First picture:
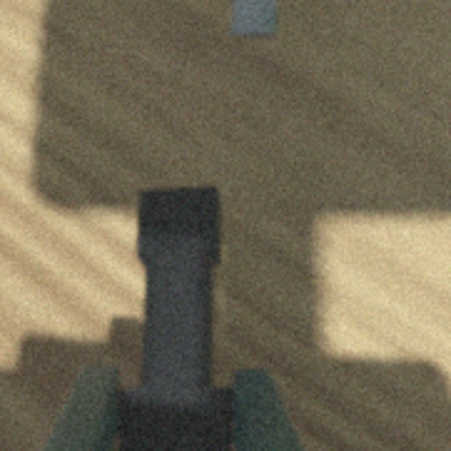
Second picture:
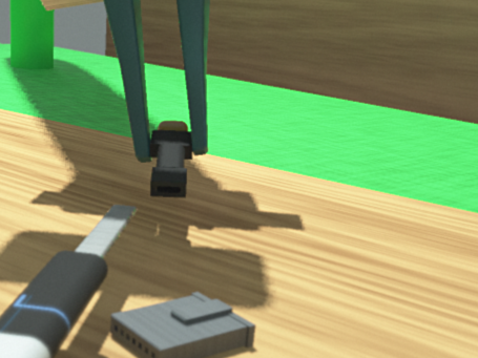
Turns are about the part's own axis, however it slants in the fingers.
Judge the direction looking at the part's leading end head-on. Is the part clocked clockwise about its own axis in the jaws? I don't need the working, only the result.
yes
